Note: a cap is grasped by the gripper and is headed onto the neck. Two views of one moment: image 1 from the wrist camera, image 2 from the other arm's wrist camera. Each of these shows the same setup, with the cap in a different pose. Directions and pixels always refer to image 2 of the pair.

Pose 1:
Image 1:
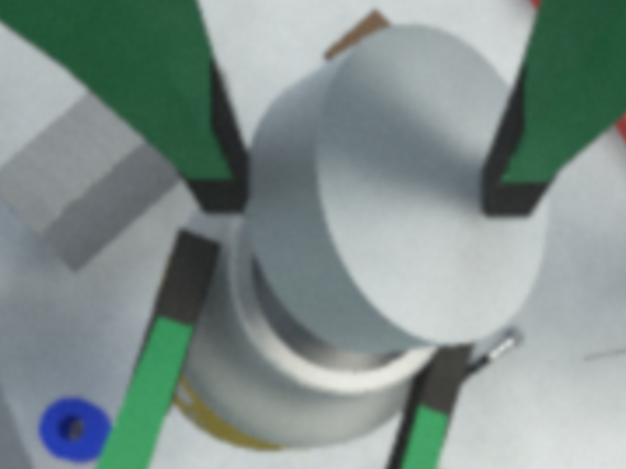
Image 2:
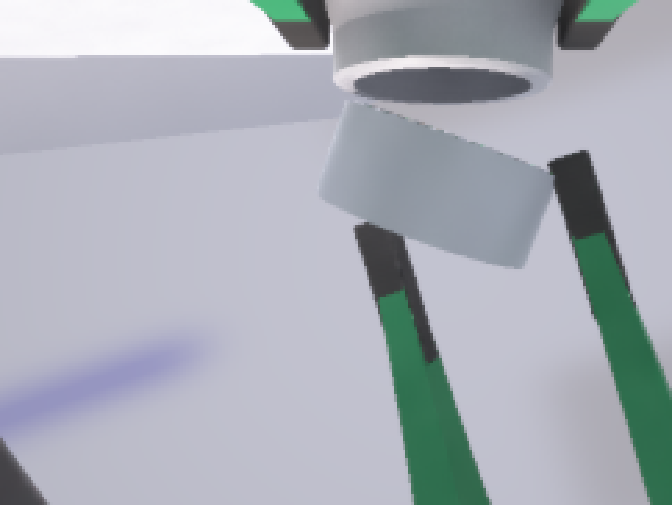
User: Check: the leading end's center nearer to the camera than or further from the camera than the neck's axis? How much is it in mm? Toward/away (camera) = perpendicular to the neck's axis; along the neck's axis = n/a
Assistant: 9 mm further
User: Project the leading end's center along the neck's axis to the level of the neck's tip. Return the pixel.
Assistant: [453, 94]
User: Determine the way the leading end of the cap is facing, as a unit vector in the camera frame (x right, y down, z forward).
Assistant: [0.34, -0.93, -0.13]

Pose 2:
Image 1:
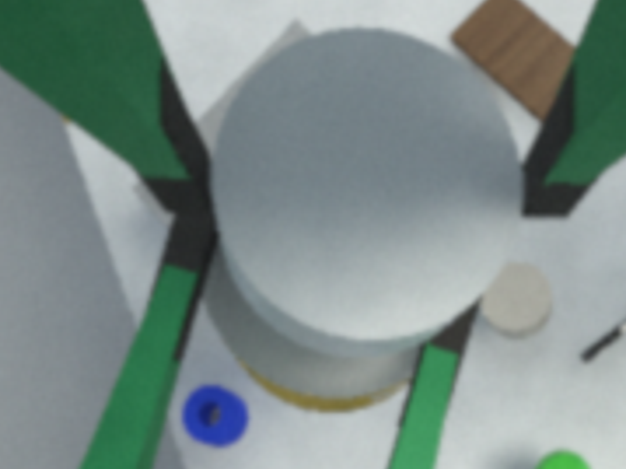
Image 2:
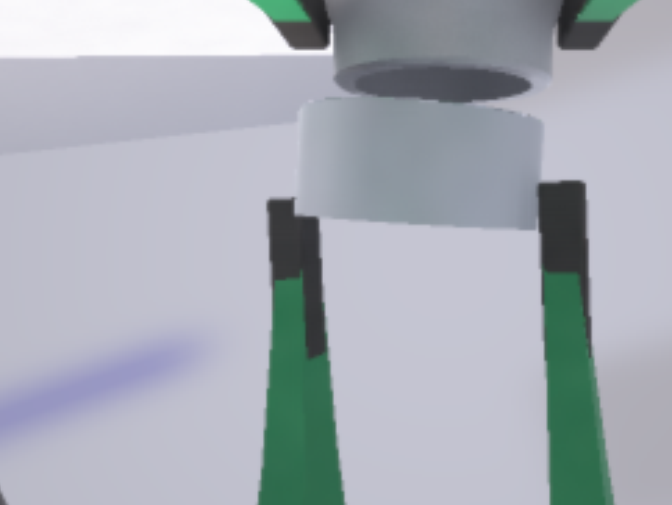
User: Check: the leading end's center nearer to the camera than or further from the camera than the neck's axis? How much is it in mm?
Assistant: 3 mm nearer
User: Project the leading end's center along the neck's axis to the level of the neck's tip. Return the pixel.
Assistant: [423, 84]
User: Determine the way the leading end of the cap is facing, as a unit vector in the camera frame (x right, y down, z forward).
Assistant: [0.06, -1.00, -0.07]

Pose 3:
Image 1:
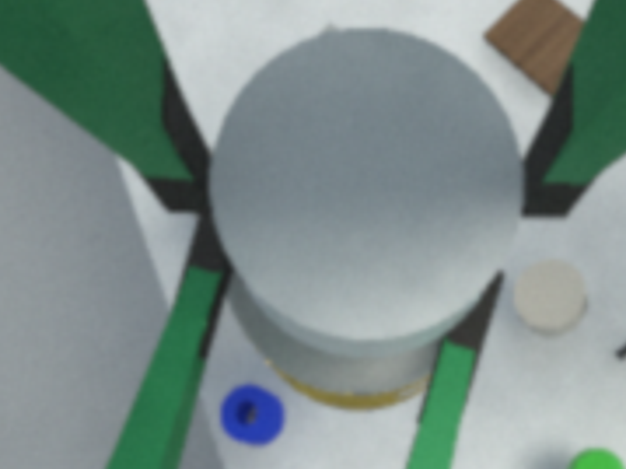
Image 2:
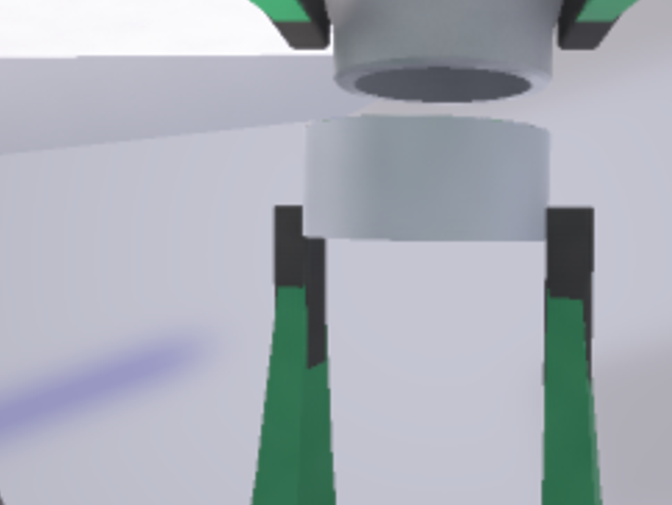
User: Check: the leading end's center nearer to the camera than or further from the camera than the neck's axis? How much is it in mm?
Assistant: 4 mm nearer
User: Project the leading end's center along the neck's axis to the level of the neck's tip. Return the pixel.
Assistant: [427, 83]
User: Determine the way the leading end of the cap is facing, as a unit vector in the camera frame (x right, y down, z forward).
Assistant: [0.02, -1.00, -0.06]

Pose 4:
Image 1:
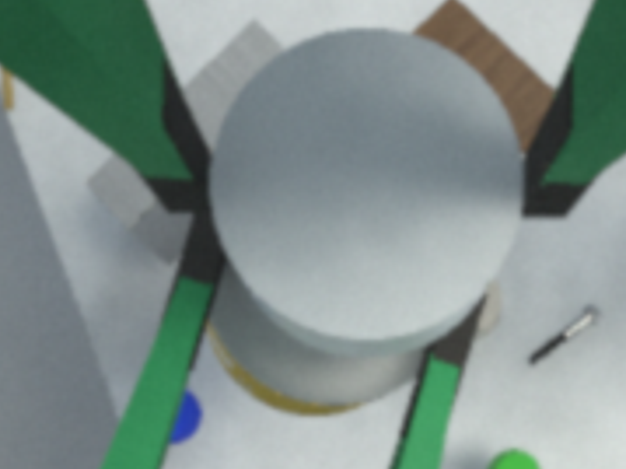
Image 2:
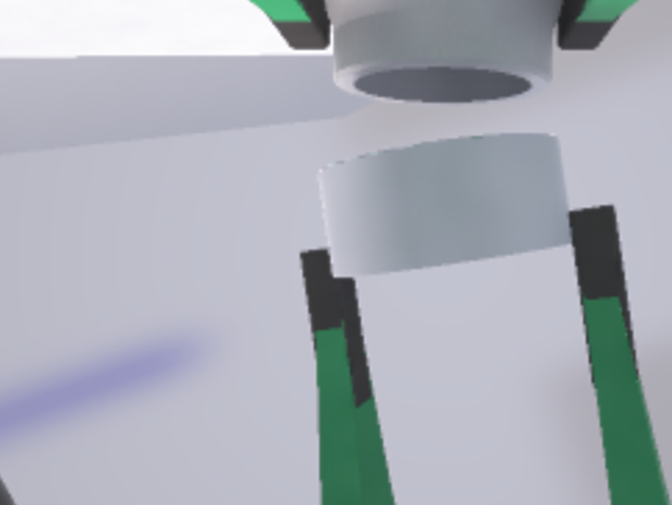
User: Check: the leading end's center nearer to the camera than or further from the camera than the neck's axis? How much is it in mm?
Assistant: 2 mm nearer
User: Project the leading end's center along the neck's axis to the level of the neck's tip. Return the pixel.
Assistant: [438, 85]
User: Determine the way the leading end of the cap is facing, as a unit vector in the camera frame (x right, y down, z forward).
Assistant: [-0.15, -0.99, -0.02]
